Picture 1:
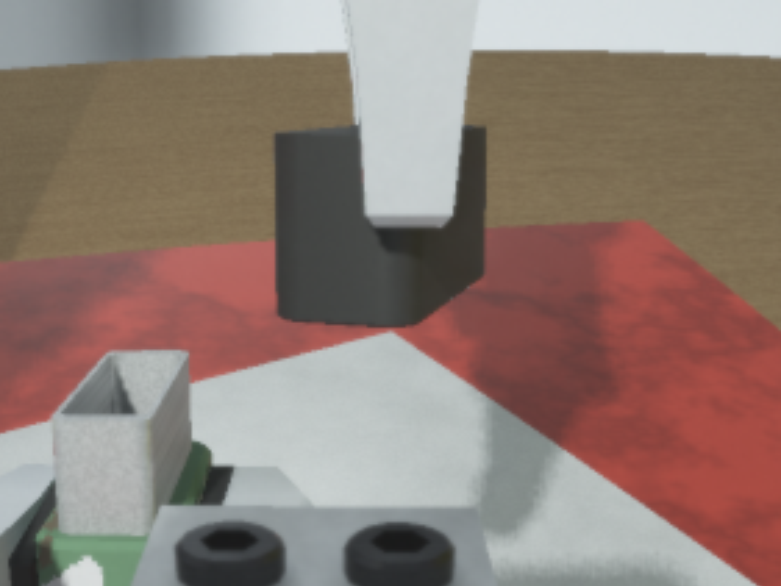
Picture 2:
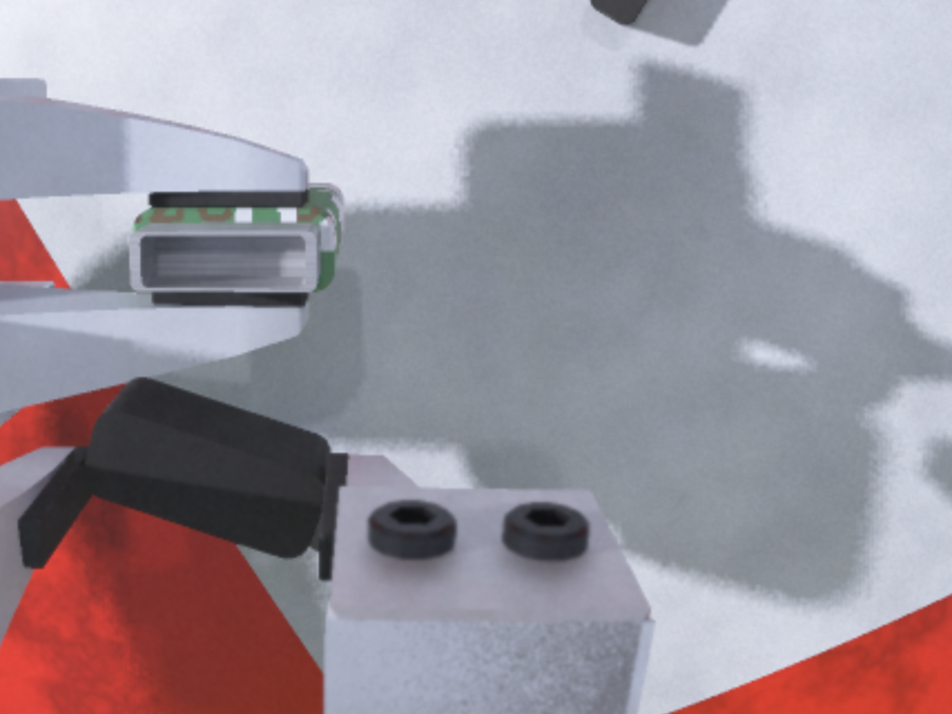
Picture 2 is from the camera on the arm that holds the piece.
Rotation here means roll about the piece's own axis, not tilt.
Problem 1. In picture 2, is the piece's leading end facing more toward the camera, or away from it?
Away
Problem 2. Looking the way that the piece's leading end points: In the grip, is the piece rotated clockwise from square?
Yes
